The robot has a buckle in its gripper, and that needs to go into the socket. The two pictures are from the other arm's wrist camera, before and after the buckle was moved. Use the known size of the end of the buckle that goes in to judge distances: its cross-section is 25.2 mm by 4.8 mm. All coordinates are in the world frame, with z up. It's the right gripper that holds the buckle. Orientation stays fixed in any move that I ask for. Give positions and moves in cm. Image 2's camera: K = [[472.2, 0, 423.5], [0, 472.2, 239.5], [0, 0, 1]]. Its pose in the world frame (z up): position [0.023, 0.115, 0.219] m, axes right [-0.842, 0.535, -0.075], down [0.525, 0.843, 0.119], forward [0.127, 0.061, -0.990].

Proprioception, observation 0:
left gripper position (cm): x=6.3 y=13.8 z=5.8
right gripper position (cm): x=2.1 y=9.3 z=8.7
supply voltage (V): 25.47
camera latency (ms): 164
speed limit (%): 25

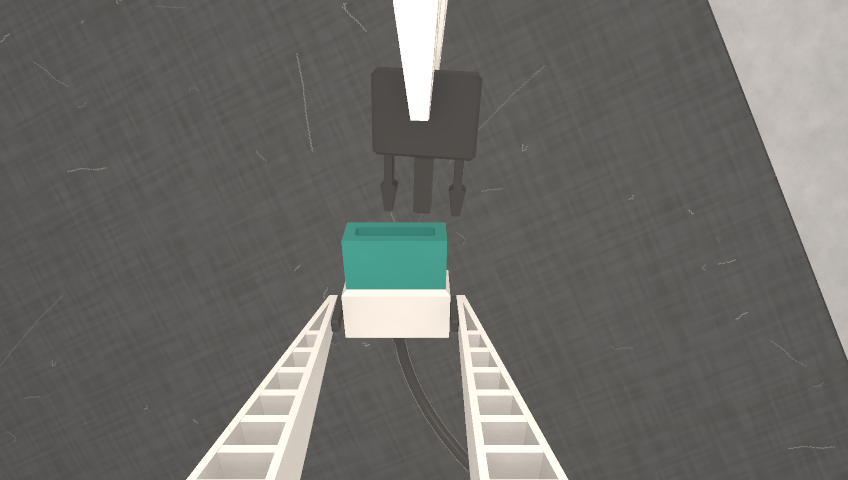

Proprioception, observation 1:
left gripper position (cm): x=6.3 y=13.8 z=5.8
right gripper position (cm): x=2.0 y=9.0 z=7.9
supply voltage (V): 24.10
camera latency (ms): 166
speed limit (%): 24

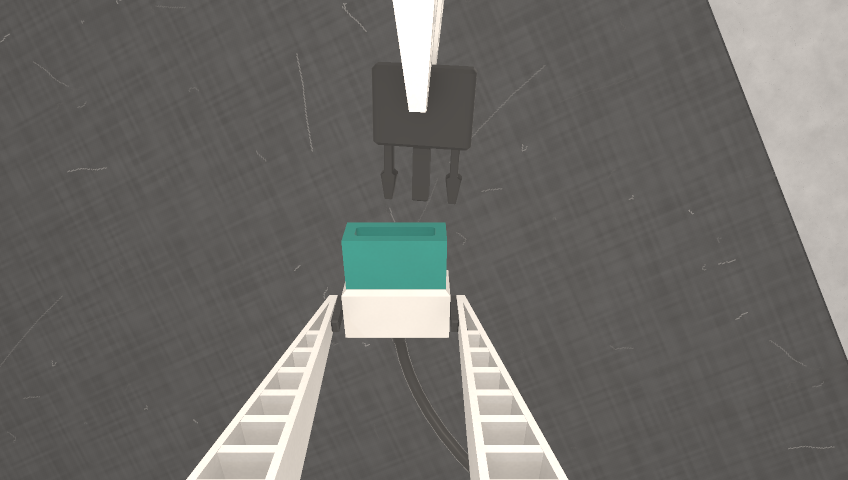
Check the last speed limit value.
24%

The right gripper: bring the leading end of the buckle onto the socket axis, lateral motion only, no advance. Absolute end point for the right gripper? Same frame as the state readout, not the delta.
x=2.7 y=8.6 z=8.0
